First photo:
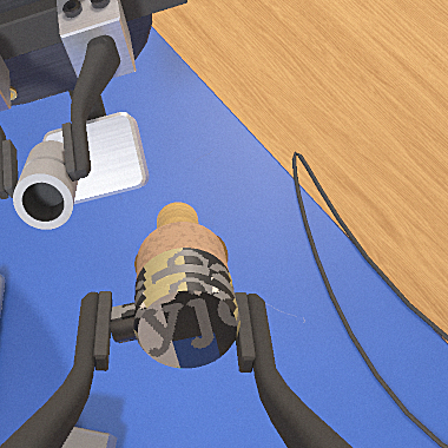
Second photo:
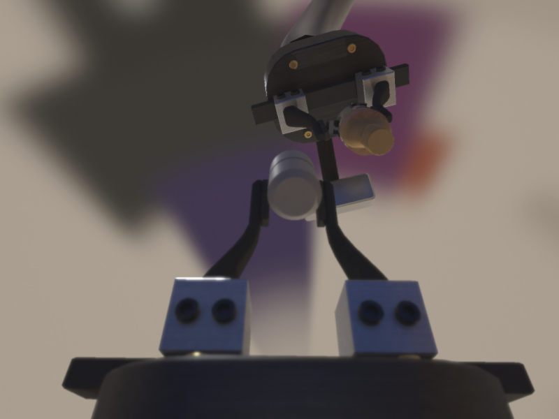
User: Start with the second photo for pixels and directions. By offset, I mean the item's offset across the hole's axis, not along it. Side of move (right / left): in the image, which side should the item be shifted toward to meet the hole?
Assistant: Left

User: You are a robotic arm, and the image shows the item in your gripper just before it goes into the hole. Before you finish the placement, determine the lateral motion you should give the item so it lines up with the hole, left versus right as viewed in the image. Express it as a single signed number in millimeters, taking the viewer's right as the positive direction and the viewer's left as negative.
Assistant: -32 mm

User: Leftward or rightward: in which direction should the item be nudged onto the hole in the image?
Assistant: Leftward

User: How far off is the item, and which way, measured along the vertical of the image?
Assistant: 8 mm toward the top

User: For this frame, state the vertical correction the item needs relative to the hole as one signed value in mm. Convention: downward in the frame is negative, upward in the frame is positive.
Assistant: -8 mm
